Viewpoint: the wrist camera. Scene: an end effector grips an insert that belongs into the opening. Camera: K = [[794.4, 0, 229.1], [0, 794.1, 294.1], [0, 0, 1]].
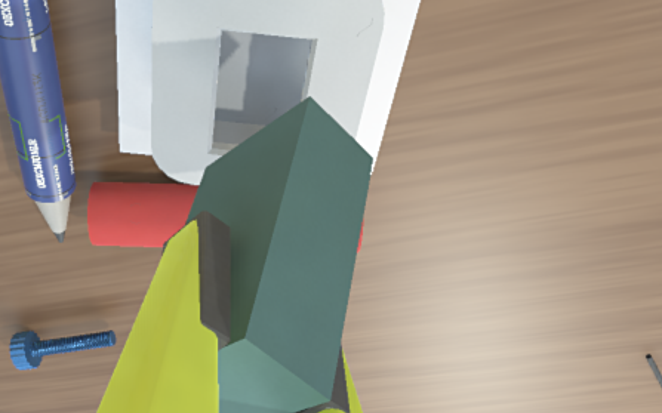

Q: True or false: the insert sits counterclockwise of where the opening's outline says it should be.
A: False.

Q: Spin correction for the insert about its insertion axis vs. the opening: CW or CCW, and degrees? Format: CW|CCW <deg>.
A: CCW 38.3

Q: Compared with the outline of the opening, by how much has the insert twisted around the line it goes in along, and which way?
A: Clockwise, 38.3°.

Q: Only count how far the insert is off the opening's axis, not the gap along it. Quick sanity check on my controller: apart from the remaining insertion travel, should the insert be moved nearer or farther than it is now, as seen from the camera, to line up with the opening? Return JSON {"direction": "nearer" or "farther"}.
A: {"direction": "nearer"}

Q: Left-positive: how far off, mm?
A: -6.5 mm

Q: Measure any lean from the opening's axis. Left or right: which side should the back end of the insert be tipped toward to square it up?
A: Right

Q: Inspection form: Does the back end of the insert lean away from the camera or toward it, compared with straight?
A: The back end leans 3.9° away from the camera.
